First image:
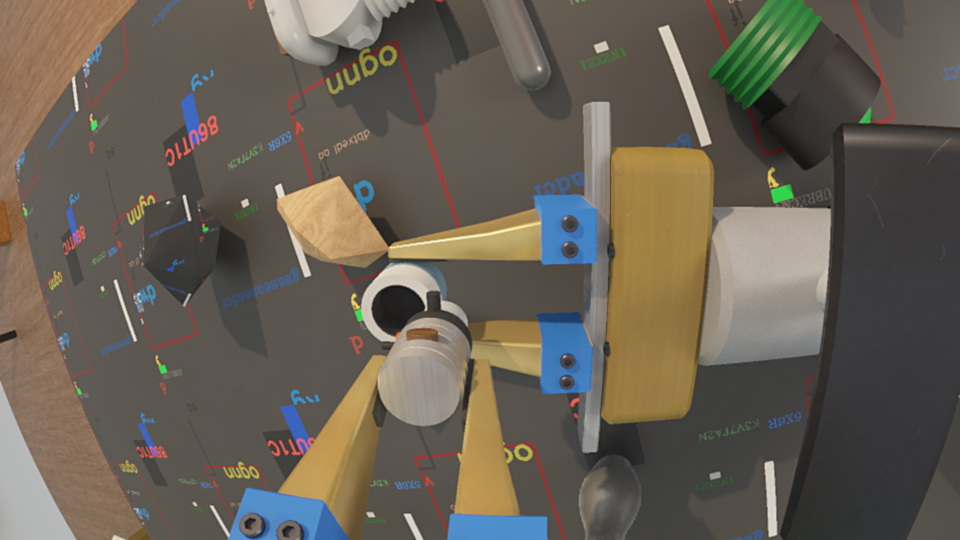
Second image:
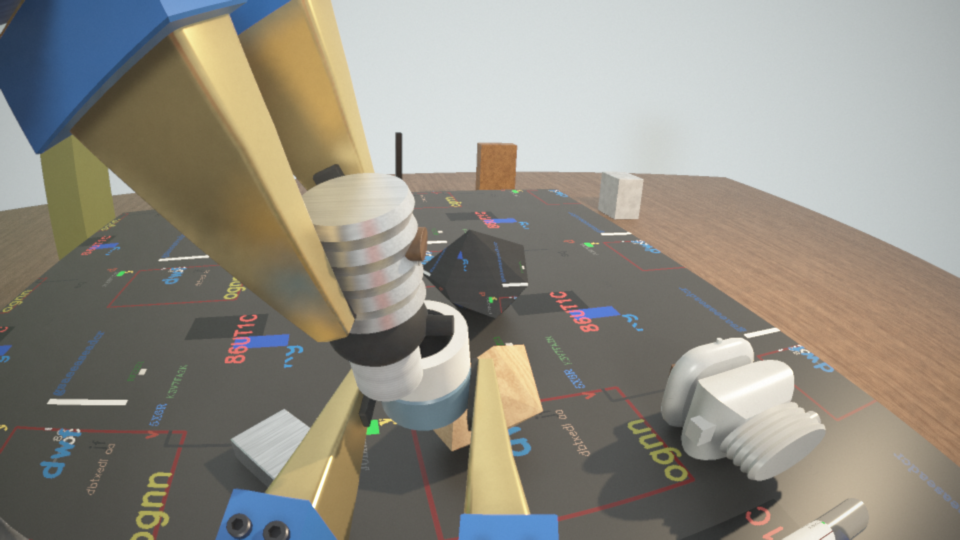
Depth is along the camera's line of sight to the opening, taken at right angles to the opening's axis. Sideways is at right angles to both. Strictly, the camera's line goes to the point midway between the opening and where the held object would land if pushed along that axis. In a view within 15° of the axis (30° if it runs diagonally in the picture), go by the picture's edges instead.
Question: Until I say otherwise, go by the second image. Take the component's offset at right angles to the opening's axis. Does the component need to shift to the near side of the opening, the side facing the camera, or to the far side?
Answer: far
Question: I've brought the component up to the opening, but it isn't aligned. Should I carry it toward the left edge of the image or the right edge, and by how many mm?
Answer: The right edge, 7.9 mm
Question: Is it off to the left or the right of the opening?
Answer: left
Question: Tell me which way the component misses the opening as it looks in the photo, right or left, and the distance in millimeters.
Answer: Left, 7.9 millimeters
